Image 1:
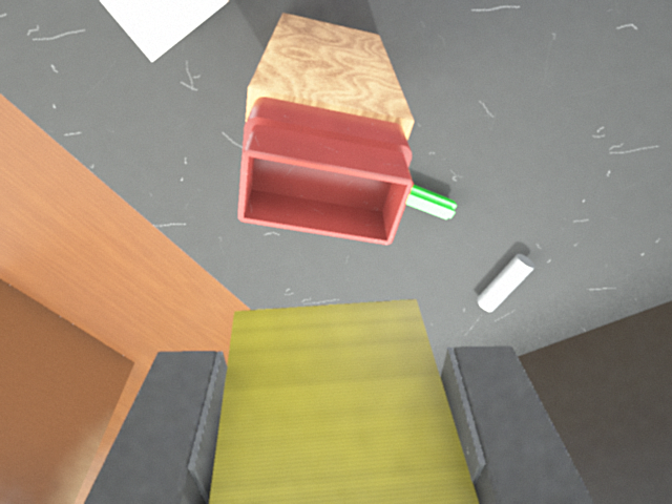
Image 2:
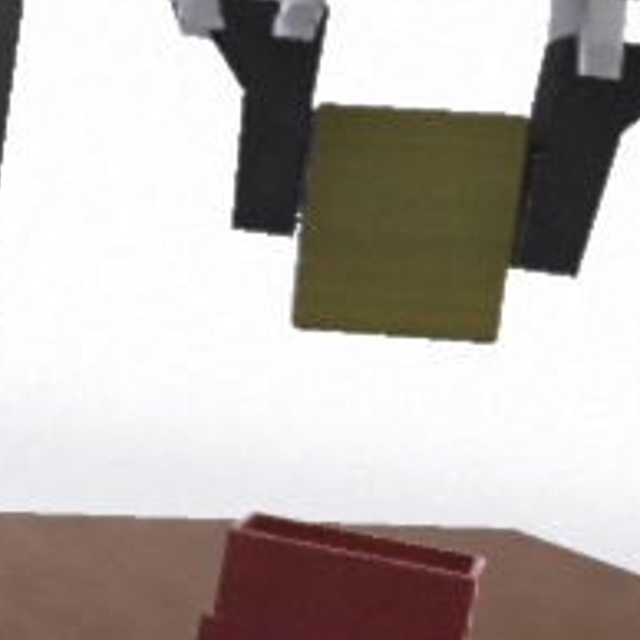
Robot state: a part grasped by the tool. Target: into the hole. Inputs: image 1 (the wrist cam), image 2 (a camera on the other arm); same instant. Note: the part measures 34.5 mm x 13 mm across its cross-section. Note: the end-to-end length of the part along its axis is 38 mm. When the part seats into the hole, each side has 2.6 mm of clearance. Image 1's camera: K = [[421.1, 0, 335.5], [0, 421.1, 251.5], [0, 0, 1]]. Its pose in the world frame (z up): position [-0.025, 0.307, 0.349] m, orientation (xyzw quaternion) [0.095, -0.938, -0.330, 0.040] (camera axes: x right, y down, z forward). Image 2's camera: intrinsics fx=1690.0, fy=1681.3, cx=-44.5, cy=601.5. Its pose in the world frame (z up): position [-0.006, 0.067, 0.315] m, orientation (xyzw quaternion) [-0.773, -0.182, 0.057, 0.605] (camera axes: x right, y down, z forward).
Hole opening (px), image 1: (323, 202)
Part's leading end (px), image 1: (326, 323)
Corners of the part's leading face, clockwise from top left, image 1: (240, 310), (410, 299), (404, 335), (248, 346)
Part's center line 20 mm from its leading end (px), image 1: (334, 418)
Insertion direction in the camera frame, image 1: [-0.01, -0.63, 0.78]
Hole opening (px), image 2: (357, 542)
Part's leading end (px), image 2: (389, 336)
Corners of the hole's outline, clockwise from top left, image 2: (237, 528), (256, 512), (476, 556), (469, 575)
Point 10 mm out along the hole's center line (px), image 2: (369, 487)
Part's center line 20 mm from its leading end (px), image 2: (404, 218)
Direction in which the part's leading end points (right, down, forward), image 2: [-0.07, 0.97, 0.21]
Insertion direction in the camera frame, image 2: [-0.13, 0.96, 0.26]
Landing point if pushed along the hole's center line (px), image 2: (349, 534)
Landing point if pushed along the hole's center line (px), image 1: (327, 221)
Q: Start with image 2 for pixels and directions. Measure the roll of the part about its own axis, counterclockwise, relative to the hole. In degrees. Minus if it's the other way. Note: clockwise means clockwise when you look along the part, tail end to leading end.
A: 12.2
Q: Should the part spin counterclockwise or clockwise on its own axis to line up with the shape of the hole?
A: Clockwise
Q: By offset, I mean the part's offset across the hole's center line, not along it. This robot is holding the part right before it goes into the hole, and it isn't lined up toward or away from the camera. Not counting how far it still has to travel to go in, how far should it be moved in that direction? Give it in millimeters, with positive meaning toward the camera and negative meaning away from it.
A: +6.0 mm
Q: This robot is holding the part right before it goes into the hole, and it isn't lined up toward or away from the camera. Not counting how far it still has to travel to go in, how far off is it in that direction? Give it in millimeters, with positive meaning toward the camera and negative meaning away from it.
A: -6.0 mm
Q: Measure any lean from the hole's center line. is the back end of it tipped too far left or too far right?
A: left
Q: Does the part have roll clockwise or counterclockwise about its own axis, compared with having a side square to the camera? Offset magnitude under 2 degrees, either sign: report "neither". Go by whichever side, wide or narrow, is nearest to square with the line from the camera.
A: Counterclockwise
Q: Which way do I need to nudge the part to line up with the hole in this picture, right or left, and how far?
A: Right, 1.6 mm
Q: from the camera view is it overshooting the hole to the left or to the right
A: to the left
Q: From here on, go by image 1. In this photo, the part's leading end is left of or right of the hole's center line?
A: Right
